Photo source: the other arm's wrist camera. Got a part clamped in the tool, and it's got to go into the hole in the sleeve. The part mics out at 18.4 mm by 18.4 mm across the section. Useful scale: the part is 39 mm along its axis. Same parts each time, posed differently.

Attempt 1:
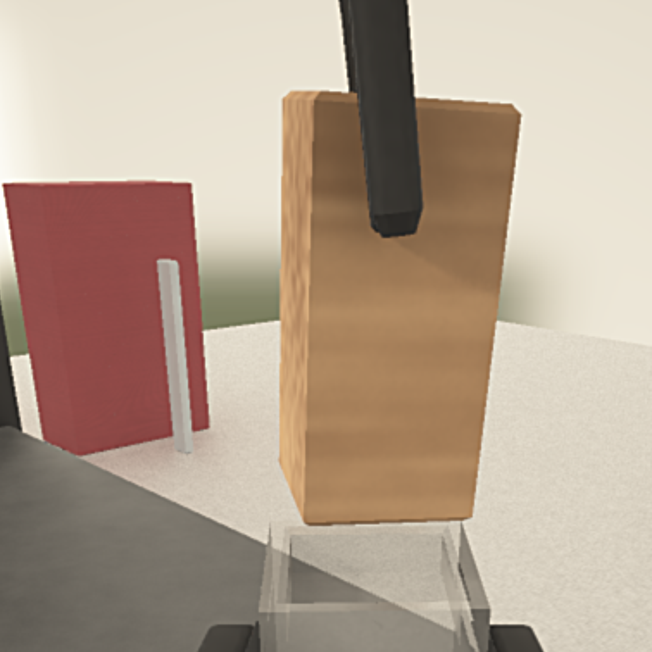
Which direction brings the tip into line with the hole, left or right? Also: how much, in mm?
right, 0.1 mm
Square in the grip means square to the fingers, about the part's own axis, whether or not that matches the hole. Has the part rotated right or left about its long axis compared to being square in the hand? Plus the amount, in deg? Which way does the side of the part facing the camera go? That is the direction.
right, 10°
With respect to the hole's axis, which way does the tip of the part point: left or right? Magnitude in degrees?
left, 3°

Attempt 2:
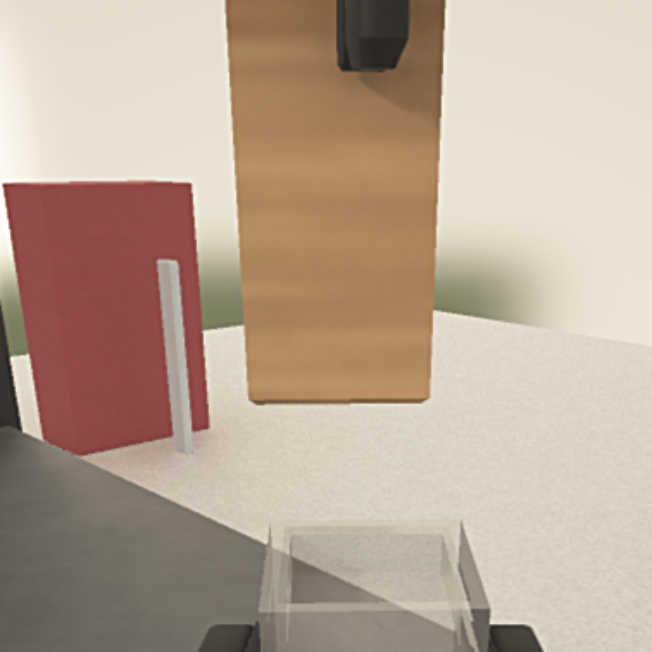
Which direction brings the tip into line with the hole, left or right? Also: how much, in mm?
right, 3.8 mm
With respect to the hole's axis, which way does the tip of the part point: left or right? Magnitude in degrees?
0°

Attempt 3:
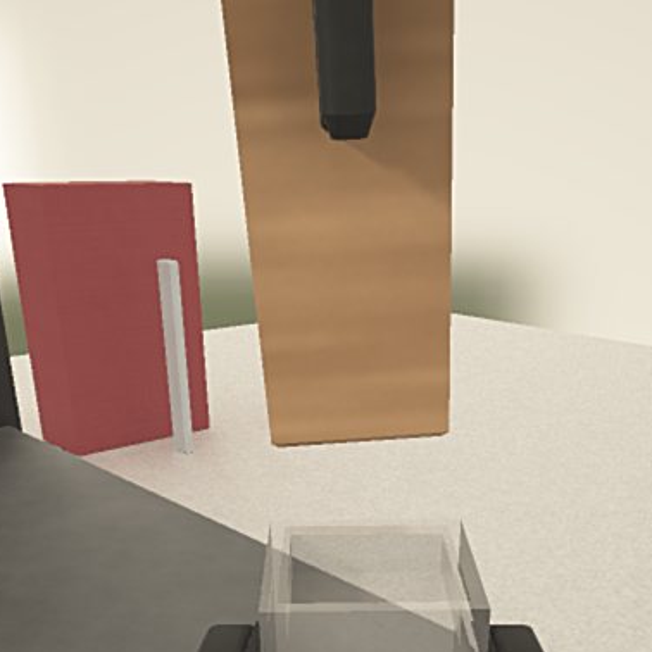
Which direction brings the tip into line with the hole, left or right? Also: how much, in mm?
right, 1.8 mm
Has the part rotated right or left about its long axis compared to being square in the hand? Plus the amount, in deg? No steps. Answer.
0°
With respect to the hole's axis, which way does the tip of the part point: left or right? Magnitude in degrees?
right, 3°

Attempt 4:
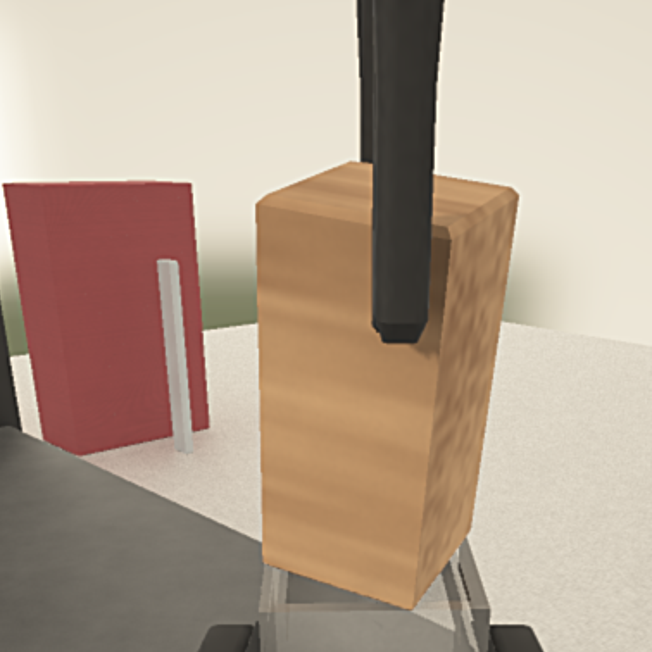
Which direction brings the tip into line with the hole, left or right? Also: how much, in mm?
0.0 mm
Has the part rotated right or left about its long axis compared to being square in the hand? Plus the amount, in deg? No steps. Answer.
left, 27°
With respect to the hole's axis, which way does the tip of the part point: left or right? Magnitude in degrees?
left, 3°

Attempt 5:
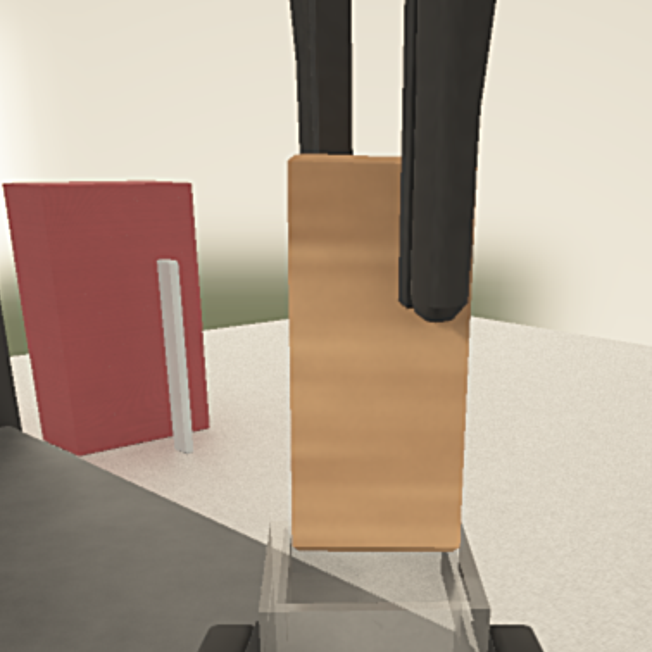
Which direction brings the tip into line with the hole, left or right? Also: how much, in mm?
left, 0.3 mm
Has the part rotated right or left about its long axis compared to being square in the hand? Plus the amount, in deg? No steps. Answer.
left, 21°
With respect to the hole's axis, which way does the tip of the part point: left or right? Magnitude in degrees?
0°

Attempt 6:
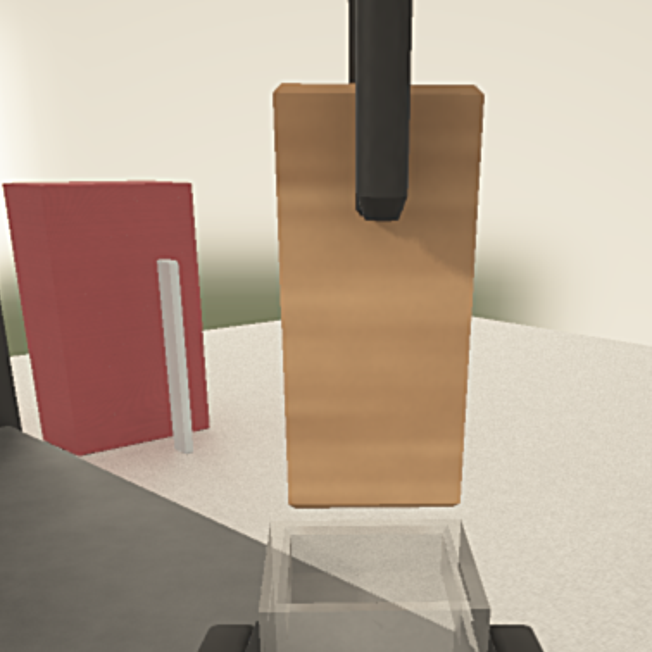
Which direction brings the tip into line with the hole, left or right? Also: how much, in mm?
0.0 mm
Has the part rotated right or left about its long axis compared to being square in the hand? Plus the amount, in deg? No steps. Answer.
0°
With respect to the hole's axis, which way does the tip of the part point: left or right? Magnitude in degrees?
0°

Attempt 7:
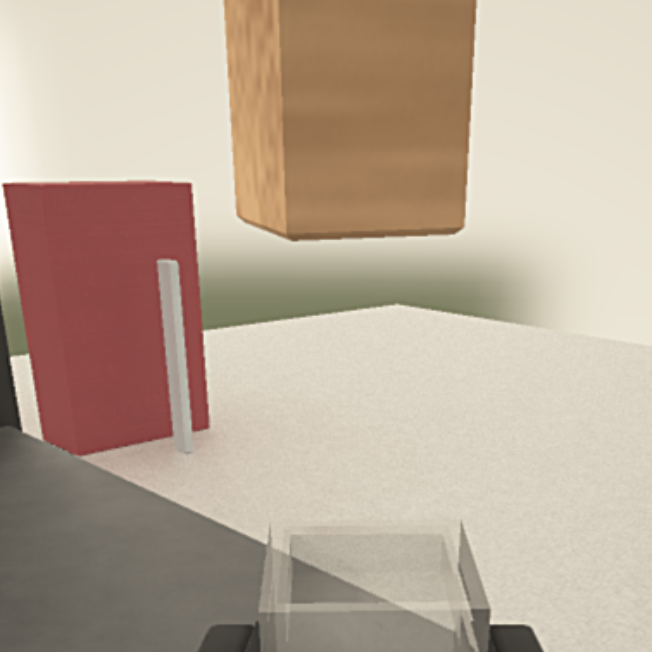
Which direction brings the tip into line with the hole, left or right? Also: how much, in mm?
right, 2.9 mm
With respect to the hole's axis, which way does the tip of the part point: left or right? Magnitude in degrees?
0°

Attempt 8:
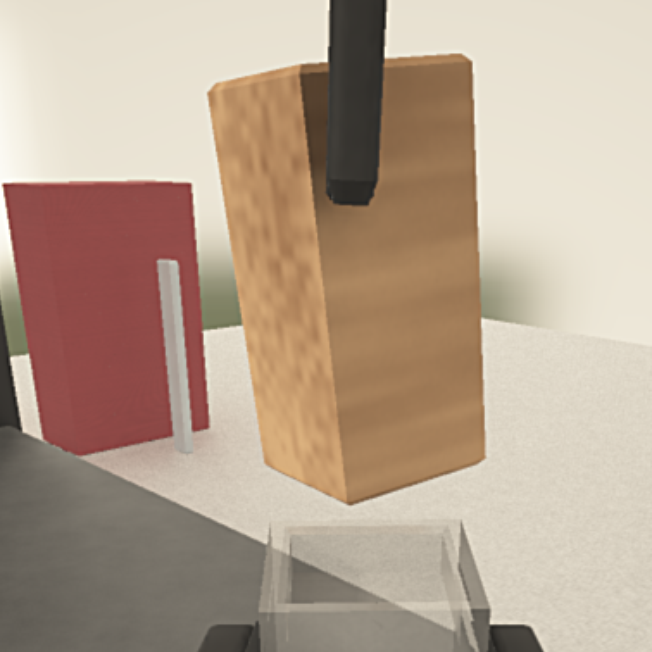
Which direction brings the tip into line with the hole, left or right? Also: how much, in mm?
left, 0.2 mm
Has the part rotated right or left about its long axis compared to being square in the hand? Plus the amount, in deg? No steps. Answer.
right, 31°
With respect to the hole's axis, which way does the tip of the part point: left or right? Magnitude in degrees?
right, 6°
